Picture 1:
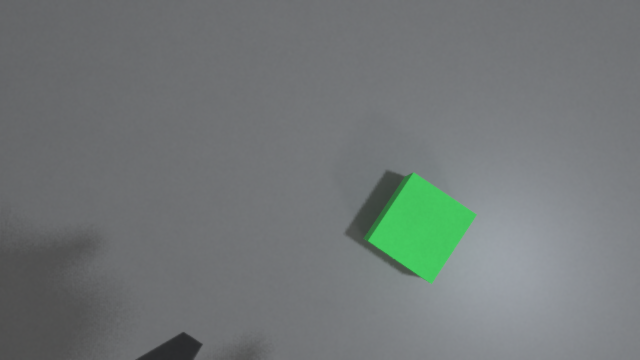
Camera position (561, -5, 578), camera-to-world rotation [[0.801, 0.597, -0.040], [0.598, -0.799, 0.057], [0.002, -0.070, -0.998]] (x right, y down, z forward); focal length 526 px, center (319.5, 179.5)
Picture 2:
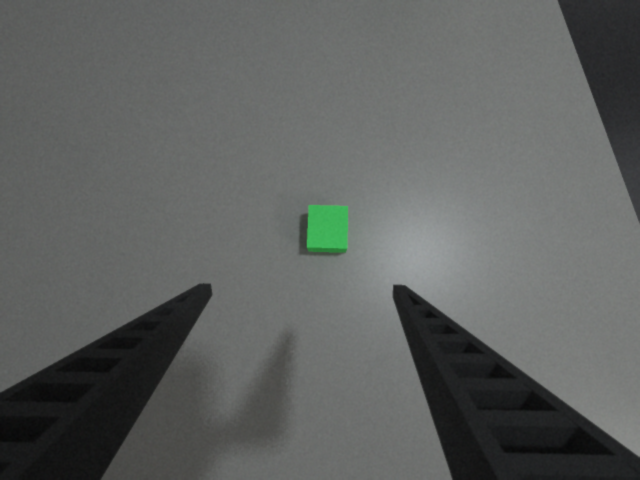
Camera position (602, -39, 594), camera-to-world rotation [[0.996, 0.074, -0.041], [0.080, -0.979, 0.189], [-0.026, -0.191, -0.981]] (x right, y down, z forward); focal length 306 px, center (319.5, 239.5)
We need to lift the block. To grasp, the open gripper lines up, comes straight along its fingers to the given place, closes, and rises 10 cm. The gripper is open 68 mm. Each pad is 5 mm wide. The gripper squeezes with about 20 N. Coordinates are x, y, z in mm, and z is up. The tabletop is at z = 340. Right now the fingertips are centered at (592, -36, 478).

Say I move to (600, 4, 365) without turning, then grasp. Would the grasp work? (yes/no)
no
